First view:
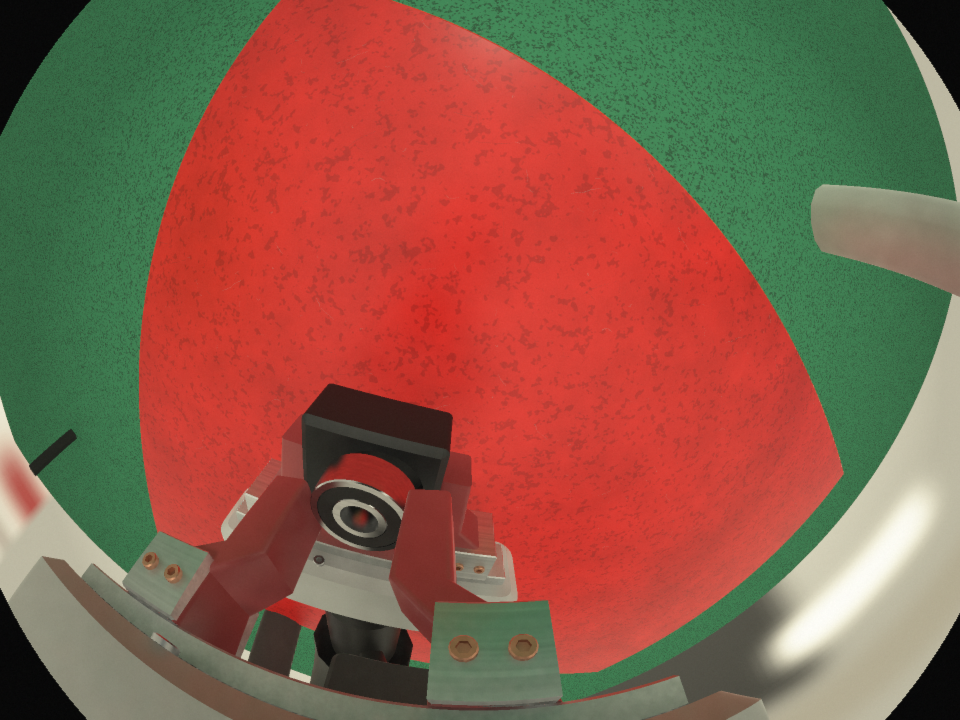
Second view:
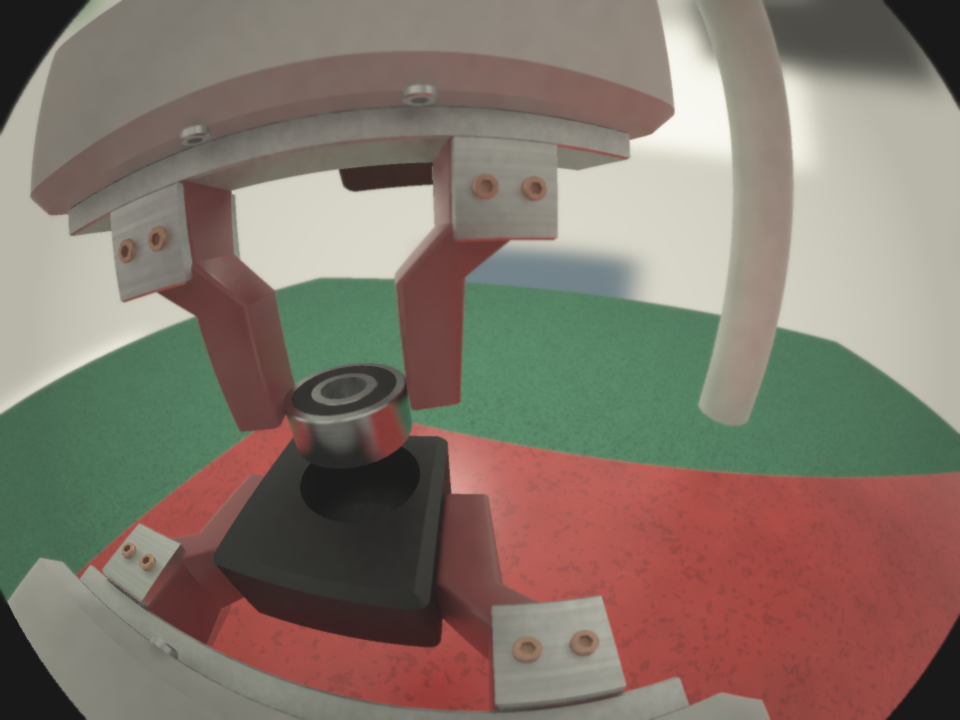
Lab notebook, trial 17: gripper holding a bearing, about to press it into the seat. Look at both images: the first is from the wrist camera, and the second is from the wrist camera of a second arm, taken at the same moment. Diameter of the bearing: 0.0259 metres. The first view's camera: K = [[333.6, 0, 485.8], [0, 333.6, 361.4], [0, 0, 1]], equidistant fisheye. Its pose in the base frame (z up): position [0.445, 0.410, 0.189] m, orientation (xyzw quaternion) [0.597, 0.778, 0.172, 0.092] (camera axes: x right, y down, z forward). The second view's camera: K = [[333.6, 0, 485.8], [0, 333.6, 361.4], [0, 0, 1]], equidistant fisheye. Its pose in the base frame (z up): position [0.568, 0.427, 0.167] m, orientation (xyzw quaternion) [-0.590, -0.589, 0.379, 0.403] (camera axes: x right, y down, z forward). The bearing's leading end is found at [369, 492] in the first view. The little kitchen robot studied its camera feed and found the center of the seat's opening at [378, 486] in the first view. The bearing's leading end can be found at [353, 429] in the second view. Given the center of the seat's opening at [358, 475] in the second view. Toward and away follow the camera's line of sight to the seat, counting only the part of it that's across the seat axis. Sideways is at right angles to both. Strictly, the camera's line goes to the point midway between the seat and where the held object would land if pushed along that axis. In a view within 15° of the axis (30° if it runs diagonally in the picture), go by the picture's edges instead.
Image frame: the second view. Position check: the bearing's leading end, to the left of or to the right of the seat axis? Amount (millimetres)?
1.3 mm right
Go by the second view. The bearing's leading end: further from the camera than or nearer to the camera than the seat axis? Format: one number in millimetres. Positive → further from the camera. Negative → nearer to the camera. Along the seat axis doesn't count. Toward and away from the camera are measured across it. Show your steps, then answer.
The second view: leading end at [353, 429], seat at [358, 475]
The first view: leading end at [369, 492], seat at [378, 486]
Let g be the gap along the axis, d the offset away from the second view's camera, and s the offset to the right in the second view
s ≈ 1.3 mm
In the second view it looks 9.7 mm out along the axis: 0.77 g + 0.64 d - 0.01 s = 9.7
In the first view it looks 2.2 mm out along the axis: 0.72 g - 0.58 d - 0.38 s = 2.2
Solving: g = 8.1 mm, d = 5.4 mm
So: 5.4
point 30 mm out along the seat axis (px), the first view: [353, 571]
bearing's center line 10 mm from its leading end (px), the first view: [359, 519]
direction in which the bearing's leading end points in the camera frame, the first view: [-0.02, -0.36, 0.93]
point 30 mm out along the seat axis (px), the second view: [330, 341]
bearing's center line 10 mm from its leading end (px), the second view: [343, 388]
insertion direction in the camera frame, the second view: [-0.01, 0.92, 0.39]
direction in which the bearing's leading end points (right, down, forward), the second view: [0.02, 0.92, 0.39]
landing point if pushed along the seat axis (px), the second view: [360, 459]
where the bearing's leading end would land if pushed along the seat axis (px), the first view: [375, 472]
